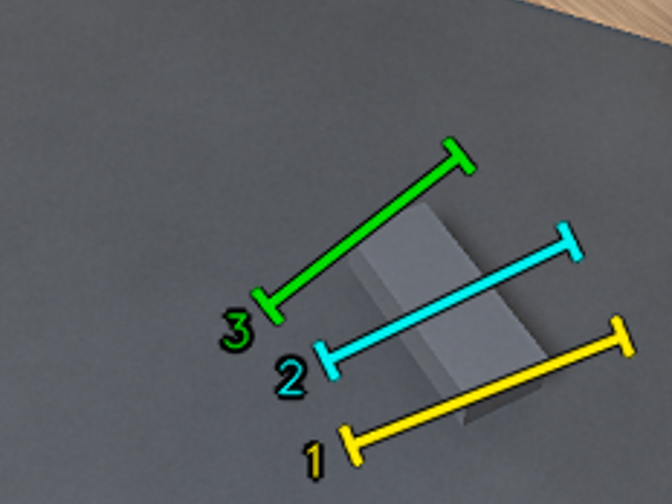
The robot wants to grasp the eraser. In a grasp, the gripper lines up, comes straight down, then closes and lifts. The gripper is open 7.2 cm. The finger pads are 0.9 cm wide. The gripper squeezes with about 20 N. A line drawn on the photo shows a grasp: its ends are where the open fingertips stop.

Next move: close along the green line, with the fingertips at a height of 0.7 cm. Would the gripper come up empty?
Yes
